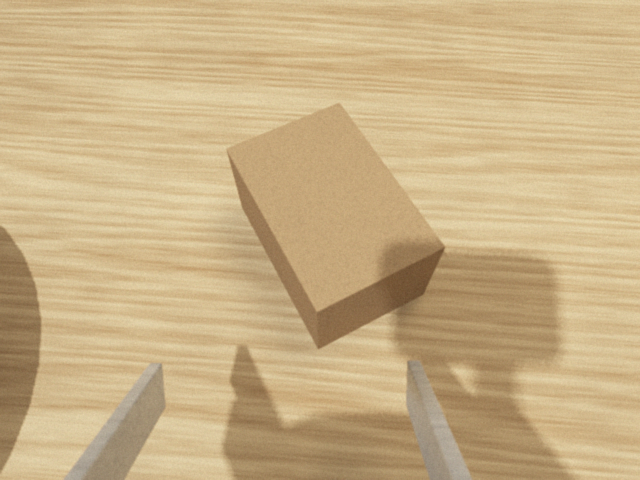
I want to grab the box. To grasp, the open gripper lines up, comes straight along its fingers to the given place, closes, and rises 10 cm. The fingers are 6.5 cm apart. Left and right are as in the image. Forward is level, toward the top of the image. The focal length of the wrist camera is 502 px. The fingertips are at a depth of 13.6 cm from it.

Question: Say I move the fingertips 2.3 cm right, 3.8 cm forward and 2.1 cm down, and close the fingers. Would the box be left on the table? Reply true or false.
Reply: true

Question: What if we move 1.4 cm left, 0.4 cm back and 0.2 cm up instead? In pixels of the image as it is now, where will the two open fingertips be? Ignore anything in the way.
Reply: (107, 398) and (354, 395)

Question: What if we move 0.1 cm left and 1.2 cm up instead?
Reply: (146, 373) and (408, 370)

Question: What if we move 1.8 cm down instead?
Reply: (181, 397) and (397, 395)

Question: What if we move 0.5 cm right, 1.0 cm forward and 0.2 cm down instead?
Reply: (191, 351) and (420, 349)

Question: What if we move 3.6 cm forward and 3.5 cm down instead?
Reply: (206, 304) and (384, 302)
